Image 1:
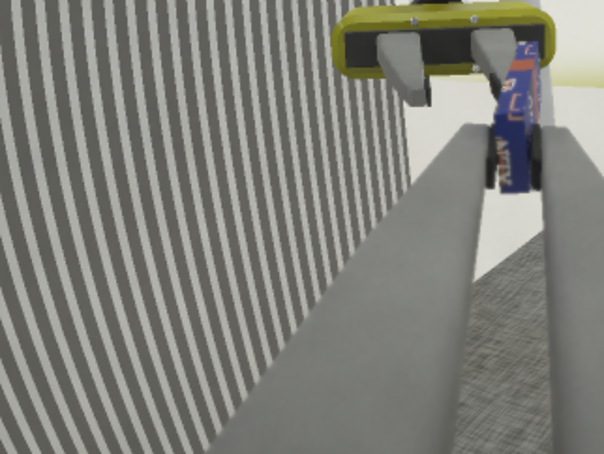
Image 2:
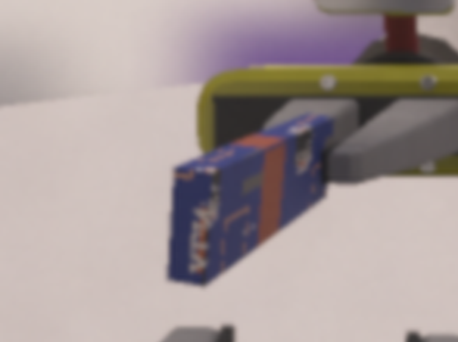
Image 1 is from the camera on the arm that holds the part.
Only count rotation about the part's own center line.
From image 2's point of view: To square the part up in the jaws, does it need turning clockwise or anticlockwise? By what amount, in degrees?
anticlockwise, 6°
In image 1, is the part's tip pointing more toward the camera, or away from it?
away
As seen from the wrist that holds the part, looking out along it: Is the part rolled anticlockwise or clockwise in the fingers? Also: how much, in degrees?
anticlockwise, 6°
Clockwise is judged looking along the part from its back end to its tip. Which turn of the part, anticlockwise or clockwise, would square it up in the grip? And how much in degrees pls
clockwise, 6°
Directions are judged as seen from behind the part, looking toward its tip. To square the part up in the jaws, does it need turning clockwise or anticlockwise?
clockwise
